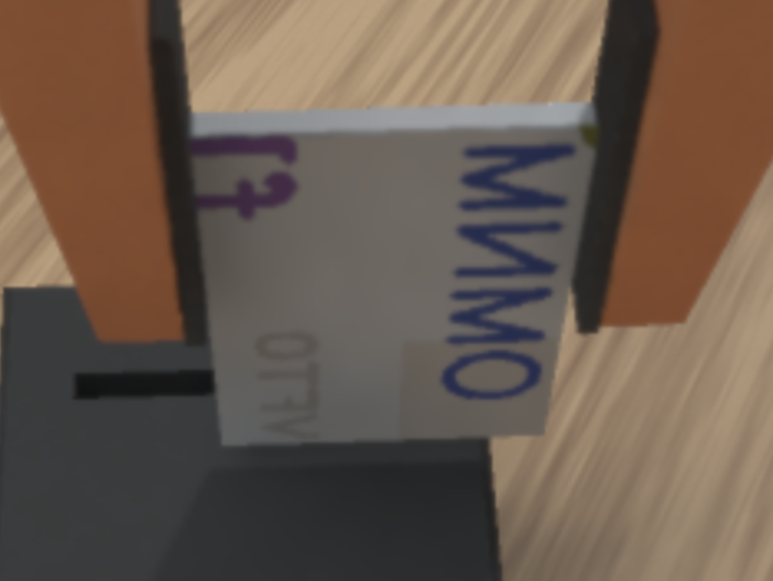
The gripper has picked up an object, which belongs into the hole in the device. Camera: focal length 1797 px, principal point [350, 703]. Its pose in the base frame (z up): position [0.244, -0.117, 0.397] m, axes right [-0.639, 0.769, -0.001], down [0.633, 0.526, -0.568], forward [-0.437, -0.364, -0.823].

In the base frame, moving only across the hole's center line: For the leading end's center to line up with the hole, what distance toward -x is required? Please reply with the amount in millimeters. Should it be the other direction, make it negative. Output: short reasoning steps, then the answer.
Move to the right ≈ -11.4 mm, along [-0.67, 0.75, 0.00]
Move further from the camera ≈ 6.4 mm, along [-0.74, -0.66, 0.15]
x: -11.4 × -0.67 + 6.4 × -0.74 = 2.9 mm
=> -2.9
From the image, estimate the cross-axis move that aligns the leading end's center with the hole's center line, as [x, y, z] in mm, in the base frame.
[2.9, -12.7, 1.0]
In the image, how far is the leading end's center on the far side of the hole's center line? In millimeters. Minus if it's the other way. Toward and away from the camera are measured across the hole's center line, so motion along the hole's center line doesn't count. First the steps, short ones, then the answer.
Leading end at [382, 430], hole at [231, 381]
Gap along the axis ≈ 2.2 mm
Pushed straight in, it lands at [382, 447]
Its miss has a component of 69.2 px nearer to the camera
Scale that way ≈ 10.8 px/mm
Offset = 69.2 / 10.8 = 6.4 mm
=> -6.4
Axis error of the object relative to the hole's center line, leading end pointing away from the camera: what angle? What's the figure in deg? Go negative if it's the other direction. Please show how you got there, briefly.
If it were straight, the object would be seen about 35° from end-on
It's seen about 35° from end-on
Its tail end leans 35 - 35 = 0°
=> 0
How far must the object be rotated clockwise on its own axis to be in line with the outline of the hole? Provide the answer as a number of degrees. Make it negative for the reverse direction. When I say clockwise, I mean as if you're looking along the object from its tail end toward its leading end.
0
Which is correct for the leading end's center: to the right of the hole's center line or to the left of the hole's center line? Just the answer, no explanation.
Right
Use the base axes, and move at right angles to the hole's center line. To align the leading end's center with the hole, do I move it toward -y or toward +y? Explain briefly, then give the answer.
Move to the right ≈ -11.4 mm, along [-0.67, 0.75, 0.00]
Move further from the camera ≈ 6.4 mm, along [-0.74, -0.66, 0.15]
y: -11.4 × 0.75 + 6.4 × -0.66 = -12.8 mm
=> -y
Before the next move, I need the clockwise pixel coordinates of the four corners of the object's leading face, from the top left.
[221, 423], [541, 413], [543, 437], [222, 447]
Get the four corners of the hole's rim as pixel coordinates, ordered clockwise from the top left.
[74, 373], [387, 364], [389, 389], [73, 399]
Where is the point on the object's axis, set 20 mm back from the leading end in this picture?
[389, 253]
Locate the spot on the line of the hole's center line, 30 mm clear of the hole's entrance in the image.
[205, 93]
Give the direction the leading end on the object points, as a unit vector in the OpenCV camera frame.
[-0.01, 0.44, 0.90]
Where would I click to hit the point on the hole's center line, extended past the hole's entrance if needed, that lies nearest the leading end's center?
[229, 364]
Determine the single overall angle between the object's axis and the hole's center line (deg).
0
